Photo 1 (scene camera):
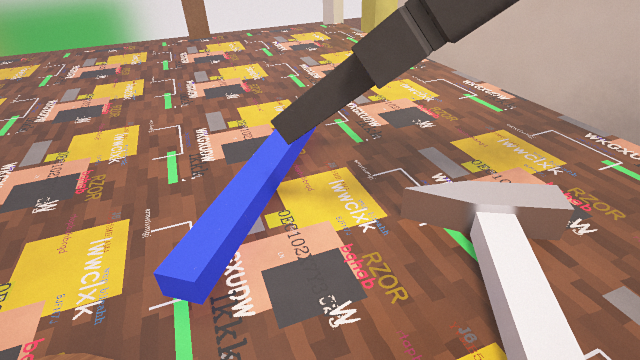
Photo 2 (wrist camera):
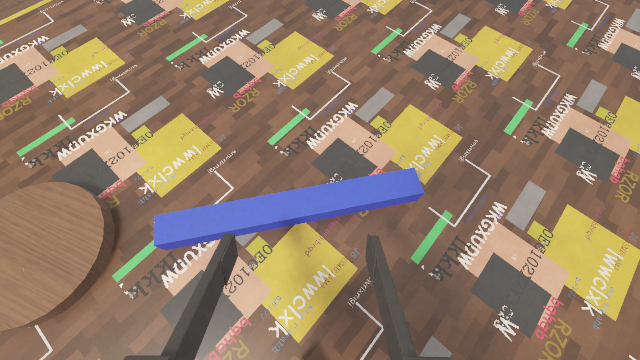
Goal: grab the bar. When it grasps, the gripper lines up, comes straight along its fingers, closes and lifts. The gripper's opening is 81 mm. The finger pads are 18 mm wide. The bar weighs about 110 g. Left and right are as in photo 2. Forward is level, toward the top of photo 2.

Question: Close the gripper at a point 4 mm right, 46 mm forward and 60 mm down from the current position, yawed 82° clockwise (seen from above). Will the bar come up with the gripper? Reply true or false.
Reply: true
